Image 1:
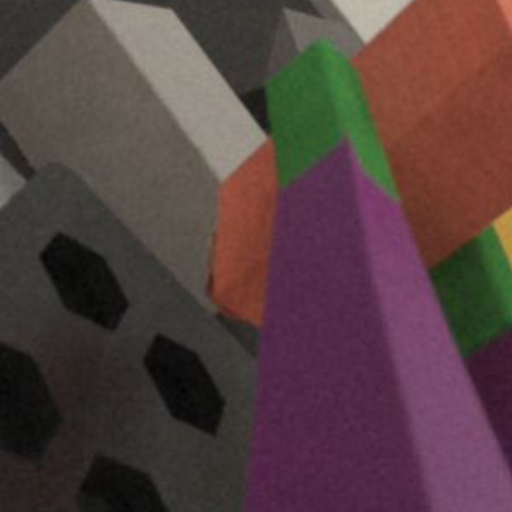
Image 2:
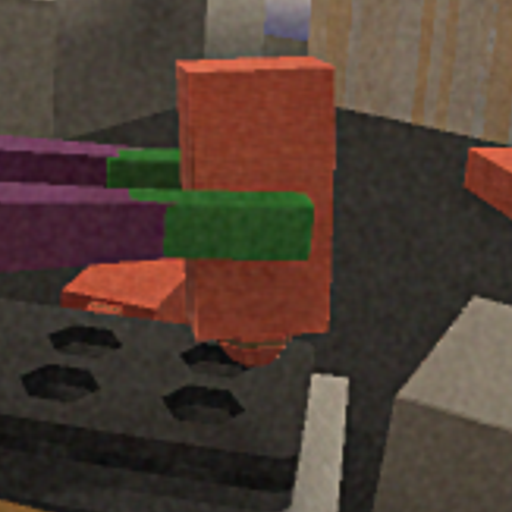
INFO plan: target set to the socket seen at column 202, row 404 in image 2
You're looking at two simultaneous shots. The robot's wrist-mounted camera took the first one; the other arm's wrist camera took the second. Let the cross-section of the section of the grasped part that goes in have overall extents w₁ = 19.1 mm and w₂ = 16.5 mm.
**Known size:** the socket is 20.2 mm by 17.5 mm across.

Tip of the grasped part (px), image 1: (225, 296)
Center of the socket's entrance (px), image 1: (185, 383)
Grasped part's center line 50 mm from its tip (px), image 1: (446, 109)
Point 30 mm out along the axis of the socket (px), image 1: (320, 281)
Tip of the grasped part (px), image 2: (254, 358)
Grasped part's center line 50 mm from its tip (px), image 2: (254, 143)
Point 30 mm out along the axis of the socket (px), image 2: (214, 285)
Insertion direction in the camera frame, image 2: [-0.01, 0.93, 0.36]
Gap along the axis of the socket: 11 mm
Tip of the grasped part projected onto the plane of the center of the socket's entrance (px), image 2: (249, 401)
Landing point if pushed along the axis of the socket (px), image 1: (179, 332)

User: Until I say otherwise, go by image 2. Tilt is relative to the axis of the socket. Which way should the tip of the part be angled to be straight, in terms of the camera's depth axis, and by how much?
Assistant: Away from the camera, 4°

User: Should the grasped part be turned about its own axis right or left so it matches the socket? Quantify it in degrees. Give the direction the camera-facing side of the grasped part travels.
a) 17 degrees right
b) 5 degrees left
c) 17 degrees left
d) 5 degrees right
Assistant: c

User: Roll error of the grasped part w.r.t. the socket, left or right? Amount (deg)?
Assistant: Right, 17 degrees

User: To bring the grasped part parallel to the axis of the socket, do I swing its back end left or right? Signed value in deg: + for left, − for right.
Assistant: -5

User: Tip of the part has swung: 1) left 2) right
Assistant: 2

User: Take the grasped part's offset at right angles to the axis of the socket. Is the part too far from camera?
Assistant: Yes

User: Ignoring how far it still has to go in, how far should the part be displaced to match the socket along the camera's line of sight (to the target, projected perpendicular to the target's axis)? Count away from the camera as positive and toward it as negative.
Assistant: -4 mm

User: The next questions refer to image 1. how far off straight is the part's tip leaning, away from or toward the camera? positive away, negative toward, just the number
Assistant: +6°

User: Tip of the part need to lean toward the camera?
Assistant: Yes
